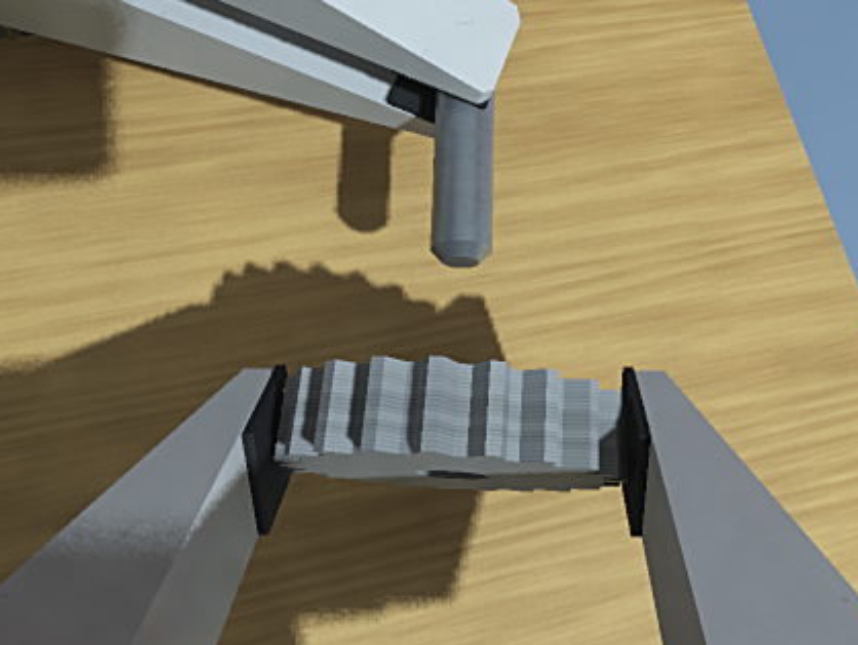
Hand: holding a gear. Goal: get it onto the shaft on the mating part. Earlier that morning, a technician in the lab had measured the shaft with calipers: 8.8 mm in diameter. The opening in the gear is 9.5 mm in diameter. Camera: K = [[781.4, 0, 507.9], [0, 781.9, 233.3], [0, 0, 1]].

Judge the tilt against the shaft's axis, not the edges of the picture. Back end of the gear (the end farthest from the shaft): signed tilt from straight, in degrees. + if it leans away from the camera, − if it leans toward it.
-3°
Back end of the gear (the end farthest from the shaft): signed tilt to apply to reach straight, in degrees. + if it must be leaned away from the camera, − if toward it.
3°
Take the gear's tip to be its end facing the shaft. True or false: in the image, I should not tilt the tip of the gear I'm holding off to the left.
False
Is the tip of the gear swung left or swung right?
It's swung right.
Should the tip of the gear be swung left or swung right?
It should be swung left.
